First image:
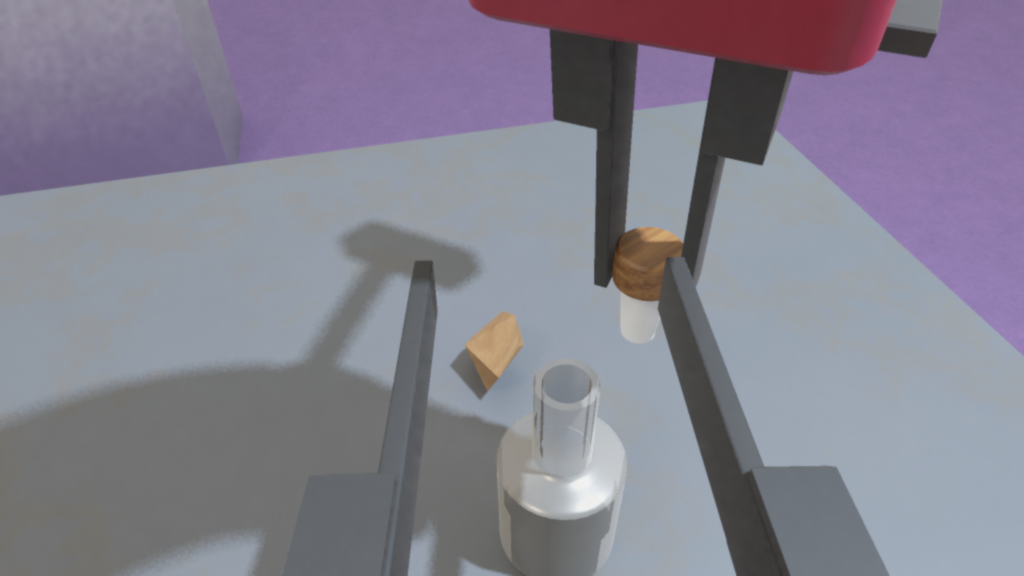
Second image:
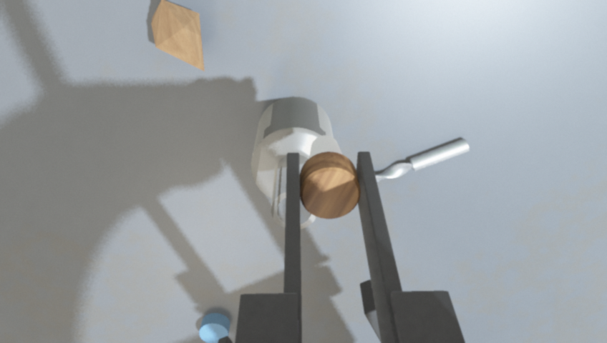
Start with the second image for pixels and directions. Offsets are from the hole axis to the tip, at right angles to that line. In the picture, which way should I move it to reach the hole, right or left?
left
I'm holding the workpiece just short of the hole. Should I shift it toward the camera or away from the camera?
I should shift it away from the camera.
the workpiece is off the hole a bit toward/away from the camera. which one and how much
toward, 32.7 mm
